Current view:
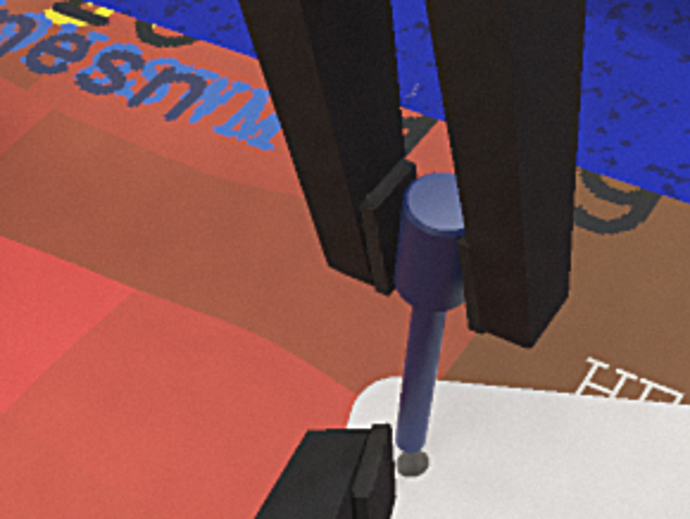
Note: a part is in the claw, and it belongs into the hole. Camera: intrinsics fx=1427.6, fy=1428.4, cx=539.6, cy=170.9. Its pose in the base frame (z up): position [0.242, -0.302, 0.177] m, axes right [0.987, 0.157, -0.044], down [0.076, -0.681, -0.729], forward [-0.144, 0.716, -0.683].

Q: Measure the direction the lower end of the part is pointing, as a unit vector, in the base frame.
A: [-0.20, 0.06, -0.98]

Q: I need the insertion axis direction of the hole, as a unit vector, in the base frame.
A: [0.00, 0.00, -1.00]

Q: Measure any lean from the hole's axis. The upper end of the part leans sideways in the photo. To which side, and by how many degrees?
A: Right, 10°

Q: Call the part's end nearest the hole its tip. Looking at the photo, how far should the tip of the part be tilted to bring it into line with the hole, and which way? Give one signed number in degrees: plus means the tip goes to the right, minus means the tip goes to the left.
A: 10°

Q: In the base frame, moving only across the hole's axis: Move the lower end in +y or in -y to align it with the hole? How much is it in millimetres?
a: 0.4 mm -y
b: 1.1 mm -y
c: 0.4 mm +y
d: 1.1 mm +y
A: b

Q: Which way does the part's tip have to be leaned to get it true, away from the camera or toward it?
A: Toward

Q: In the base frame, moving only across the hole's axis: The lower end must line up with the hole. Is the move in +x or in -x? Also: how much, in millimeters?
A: +x, 0.3 mm
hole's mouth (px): (412, 463)
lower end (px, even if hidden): (409, 441)
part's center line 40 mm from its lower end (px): (437, 252)
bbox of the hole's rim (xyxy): [395, 449, 429, 477]
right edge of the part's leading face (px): (421, 439)
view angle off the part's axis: 31°
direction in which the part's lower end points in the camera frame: [-0.14, 0.66, 0.74]
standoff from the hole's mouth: 3.3 mm
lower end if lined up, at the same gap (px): (409, 448)
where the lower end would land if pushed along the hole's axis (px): (412, 456)
